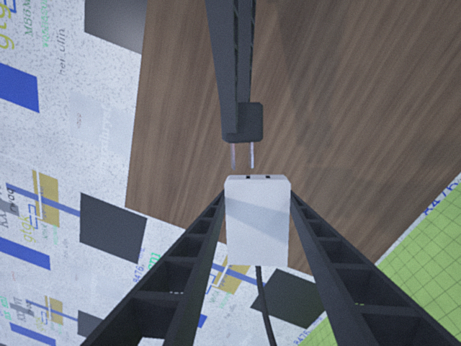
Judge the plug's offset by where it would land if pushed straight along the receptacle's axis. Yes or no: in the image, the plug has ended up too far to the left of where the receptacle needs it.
Yes
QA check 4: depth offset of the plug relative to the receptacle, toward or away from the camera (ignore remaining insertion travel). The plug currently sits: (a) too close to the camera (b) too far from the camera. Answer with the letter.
b
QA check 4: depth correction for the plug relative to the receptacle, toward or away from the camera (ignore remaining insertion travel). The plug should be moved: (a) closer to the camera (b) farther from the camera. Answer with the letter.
a
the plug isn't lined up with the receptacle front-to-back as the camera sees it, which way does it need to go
forward, toward the camera
